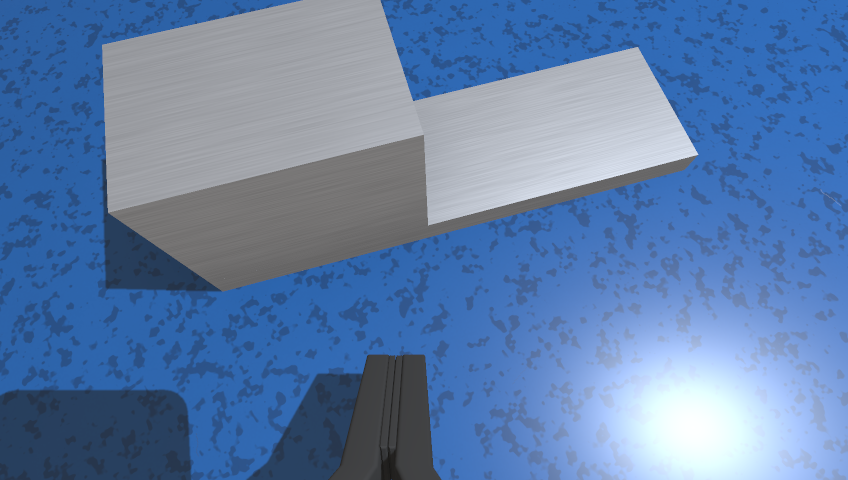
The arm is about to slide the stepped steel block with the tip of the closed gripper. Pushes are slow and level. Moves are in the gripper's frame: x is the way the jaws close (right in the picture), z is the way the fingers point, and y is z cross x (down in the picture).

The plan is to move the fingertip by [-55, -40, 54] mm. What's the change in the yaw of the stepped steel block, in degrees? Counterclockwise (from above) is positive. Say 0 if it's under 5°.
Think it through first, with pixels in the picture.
The push goes from [397, 373] to [219, 146].
In the picture, it goes mostly up.
The center of mass is at [342, 152]. Projected to the push's height, it's at [339, 144].
The push's line passes left of the center of mass.
Pushing up, left of the center of mass, turns it clockwise.
Answer: -27

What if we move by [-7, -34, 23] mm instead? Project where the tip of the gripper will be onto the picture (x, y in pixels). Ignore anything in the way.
[368, 210]
